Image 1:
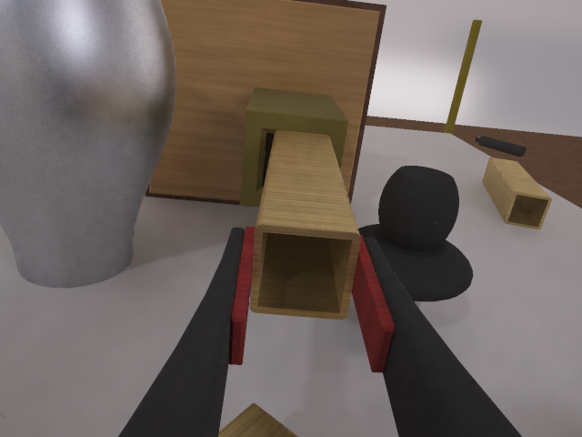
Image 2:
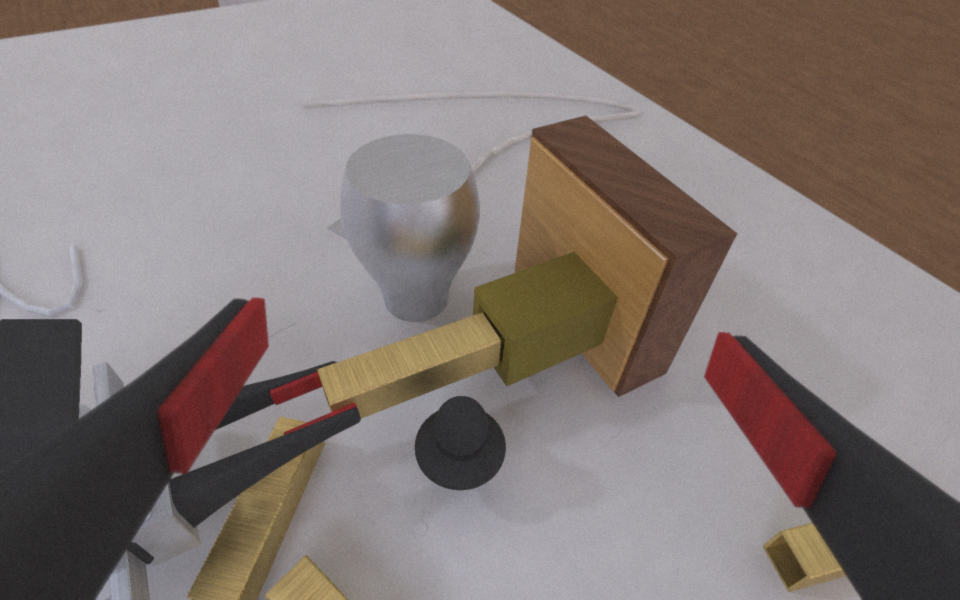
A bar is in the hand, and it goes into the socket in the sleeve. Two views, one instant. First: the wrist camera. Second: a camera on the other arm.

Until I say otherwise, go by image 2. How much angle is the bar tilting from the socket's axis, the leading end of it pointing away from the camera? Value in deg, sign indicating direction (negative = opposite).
-1.2

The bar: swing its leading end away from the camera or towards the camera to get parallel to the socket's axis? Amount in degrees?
1.2° away

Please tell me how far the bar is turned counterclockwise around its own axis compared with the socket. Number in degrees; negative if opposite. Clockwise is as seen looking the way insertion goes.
0.9

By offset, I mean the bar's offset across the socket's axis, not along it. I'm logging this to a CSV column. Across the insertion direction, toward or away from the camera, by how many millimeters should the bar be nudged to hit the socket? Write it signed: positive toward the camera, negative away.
-3.8

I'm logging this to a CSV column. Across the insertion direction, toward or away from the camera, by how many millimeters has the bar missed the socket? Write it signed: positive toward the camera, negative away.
3.8

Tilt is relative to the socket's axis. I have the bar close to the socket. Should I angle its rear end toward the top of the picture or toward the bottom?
Bottom

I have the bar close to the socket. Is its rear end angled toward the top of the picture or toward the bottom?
Top
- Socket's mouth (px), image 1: (291, 164)
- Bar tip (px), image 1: (299, 159)
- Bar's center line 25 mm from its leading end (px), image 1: (300, 182)
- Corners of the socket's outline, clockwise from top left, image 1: (266, 134), (323, 140), (316, 193), (261, 188)
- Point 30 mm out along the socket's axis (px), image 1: (294, 193)
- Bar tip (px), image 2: (489, 339)
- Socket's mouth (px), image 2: (490, 337)
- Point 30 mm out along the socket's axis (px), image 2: (434, 360)
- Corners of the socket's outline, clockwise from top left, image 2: (480, 309), (502, 339), (499, 365), (479, 336)
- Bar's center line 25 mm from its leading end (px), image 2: (442, 356)
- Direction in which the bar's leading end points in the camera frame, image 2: [0.89, -0.30, 0.33]
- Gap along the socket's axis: 1.9 mm
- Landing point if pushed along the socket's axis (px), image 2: (493, 337)
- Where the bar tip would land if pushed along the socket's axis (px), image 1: (299, 158)

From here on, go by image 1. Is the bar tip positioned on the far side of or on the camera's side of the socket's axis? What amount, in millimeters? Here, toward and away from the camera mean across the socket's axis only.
2.2 mm to the camera's side

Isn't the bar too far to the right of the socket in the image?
Yes

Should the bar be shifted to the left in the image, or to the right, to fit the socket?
It should be shifted to the left.
